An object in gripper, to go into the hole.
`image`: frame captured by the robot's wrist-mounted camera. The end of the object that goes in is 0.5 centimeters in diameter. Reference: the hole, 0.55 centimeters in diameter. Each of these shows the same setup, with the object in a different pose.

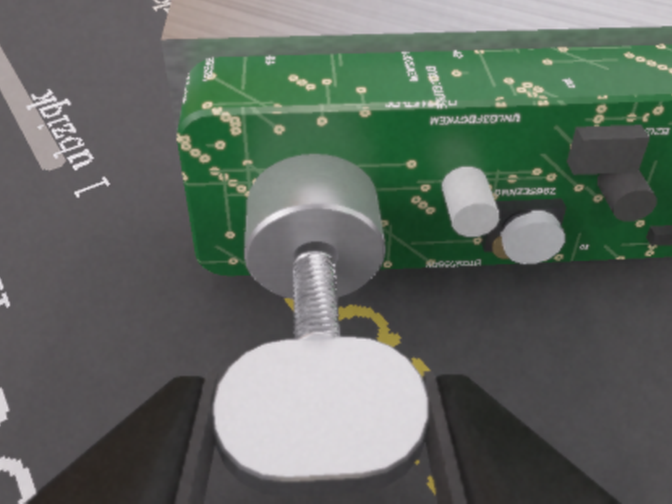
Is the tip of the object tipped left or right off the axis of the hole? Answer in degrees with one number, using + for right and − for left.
0

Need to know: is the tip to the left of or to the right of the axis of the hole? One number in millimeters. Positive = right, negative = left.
0
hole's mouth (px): (315,257)
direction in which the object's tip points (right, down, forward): [-0.06, -0.59, 0.81]

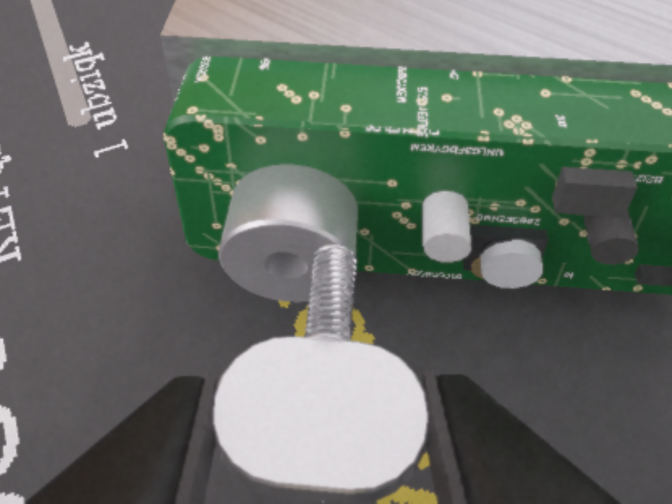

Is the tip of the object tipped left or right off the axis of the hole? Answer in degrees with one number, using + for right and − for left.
0

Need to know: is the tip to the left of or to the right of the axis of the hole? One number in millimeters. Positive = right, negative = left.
6
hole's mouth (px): (285,265)
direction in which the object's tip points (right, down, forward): [0.08, -0.68, 0.73]

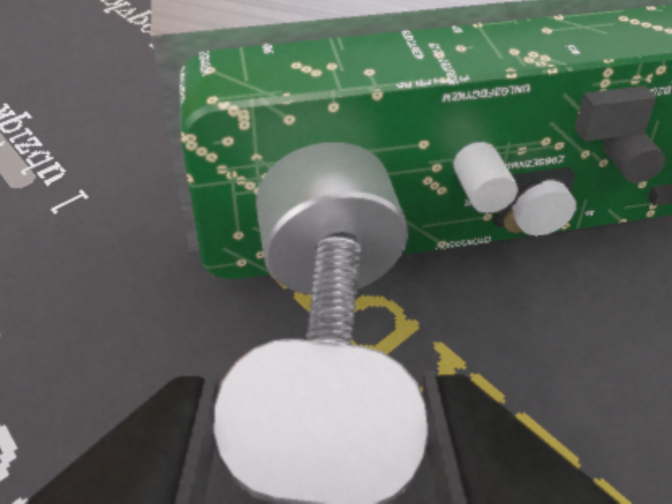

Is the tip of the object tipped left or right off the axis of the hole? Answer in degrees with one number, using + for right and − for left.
19
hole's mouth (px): (337,249)
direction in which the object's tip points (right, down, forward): [0.10, -0.82, 0.57]
